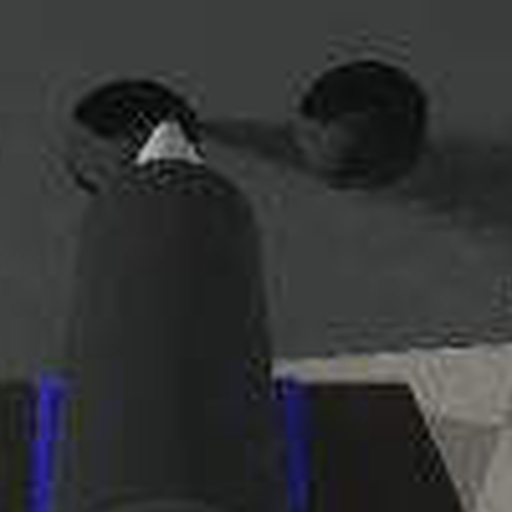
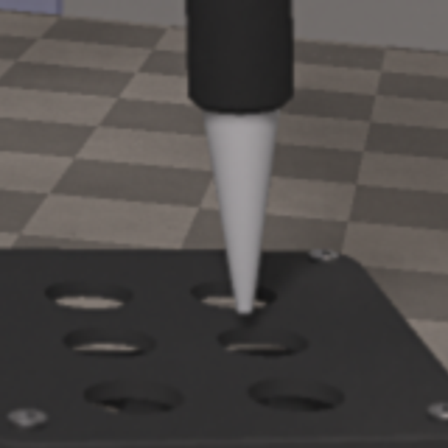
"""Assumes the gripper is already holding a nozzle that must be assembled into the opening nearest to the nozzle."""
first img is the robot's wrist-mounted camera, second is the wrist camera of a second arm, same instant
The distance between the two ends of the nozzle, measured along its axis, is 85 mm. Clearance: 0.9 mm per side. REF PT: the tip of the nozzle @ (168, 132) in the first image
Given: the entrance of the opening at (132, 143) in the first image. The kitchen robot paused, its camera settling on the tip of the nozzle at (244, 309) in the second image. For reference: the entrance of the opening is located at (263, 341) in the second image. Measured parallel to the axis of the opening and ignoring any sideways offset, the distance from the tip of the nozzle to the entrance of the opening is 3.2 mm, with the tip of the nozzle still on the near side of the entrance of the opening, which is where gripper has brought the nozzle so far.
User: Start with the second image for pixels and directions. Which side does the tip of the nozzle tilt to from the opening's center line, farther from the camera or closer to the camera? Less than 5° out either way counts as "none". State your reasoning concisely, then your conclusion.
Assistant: If it were straight, the nozzle would be seen about 72° from end-on
It's seen about 69° from end-on
Its rear end leans 72 - 69 = 3° closer to the camera, so its tip points farther from the camera
Answer: none

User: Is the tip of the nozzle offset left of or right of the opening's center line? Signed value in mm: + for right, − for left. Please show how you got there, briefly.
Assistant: Tip at (244, 309), opening at (263, 341)
Gap along the axis ≈ 3.2 mm
Pushed straight in, it lands at (242, 333)
Its miss has a component of 20.8 px left
Scale that way ≈ 8.01 px/mm
Offset = 20.8 / 8.01 = 2.6 mm
Answer: -2.6

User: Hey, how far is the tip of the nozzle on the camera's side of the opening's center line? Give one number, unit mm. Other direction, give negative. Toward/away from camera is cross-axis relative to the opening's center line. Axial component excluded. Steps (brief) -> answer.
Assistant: The second image: tip at (244, 309), opening at (263, 341)
The first image: tip at (168, 132), opening at (132, 143)
Let g be the gap along the axis, d the offset away from the second image's camera, and s the offset to the right in the second image
s ≈ -2.6 mm
In the second image it looks 3.8 mm out along the axis: 0.95 g + 0.32 d = 3.8
In the first image it looks 2.9 mm across the axis (right is positive): 0.97 d - 0.24 s = 2.9
Solving: g = 3.2 mm, d = 2.3 mm
Answer: -2.3
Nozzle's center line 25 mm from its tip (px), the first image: (168, 231)
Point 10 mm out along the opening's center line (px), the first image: (137, 191)
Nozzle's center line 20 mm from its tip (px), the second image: (242, 157)
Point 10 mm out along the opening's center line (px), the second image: (268, 265)
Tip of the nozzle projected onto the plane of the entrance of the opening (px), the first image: (166, 118)

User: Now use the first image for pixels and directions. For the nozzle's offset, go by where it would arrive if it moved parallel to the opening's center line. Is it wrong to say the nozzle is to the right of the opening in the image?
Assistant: No

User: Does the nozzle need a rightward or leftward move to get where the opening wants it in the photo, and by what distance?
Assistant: Leftward, 3.0 mm
